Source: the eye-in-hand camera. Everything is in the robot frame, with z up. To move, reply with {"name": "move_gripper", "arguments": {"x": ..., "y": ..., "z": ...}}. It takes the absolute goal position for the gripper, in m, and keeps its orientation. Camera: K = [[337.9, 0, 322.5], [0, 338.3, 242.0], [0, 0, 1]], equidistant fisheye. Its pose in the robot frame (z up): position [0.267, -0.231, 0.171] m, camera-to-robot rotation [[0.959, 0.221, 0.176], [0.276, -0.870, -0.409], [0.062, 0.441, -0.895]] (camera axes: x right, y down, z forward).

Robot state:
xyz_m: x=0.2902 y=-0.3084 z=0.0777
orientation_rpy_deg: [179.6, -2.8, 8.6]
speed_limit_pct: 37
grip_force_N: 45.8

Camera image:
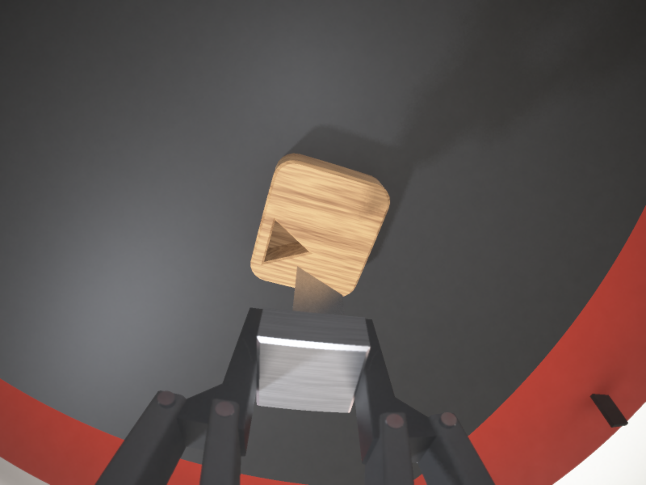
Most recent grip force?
45.8 N
